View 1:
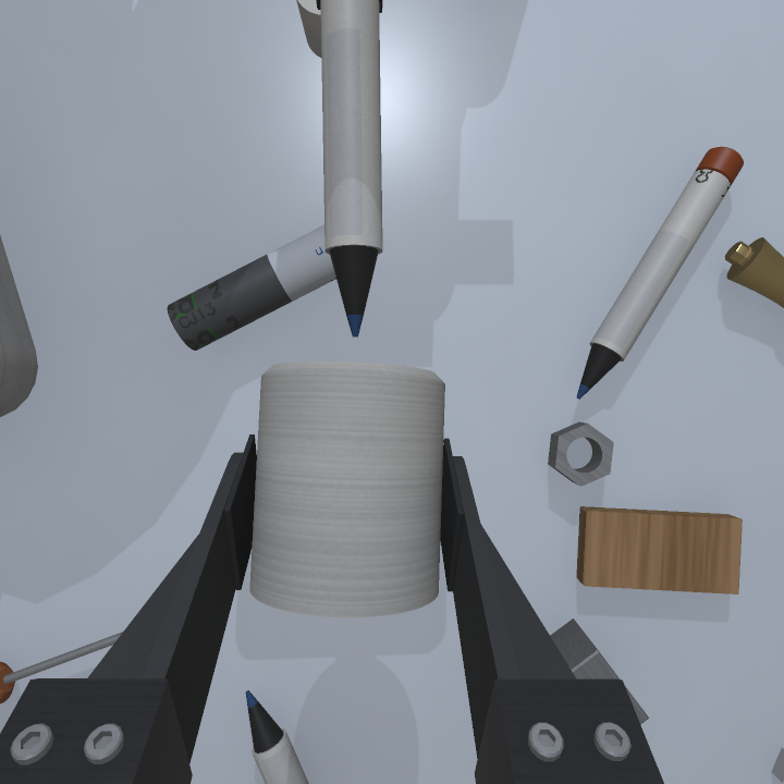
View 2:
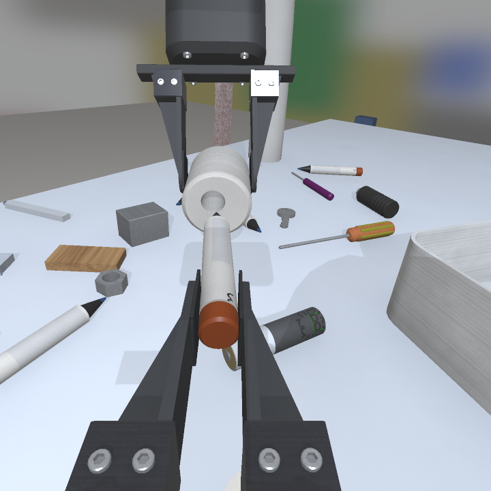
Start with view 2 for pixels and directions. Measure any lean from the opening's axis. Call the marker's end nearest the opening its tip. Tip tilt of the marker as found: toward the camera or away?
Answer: As found, the tip is tilted 6° away from the camera.
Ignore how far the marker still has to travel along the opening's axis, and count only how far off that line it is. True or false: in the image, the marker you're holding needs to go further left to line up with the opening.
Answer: True
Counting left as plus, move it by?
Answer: 2.6 mm
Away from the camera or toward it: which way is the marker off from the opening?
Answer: away
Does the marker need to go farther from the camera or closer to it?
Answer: Closer to the camera, by 2.9 mm.
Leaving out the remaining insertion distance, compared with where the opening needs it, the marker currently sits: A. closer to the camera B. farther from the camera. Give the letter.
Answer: B
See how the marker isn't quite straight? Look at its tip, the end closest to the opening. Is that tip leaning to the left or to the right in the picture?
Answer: Left
